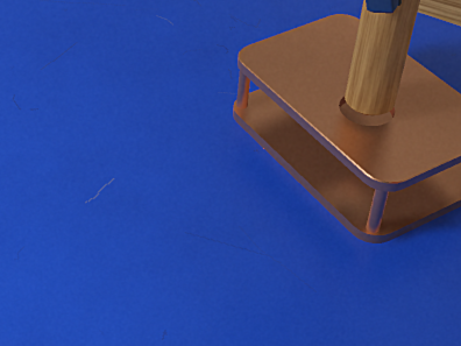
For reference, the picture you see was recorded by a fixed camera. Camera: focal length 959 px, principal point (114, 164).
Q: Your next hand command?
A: It's lined up and straight, so guide it straight in.
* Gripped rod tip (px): (368, 103)
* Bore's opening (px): (366, 108)
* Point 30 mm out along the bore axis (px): (380, 45)
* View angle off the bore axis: 52°
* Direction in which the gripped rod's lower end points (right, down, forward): [0.01, 0.74, 0.67]
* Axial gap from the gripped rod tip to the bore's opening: 2 mm
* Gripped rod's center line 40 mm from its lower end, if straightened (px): (387, 17)
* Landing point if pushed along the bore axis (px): (367, 108)
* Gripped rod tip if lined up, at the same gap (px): (367, 103)
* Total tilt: 0°
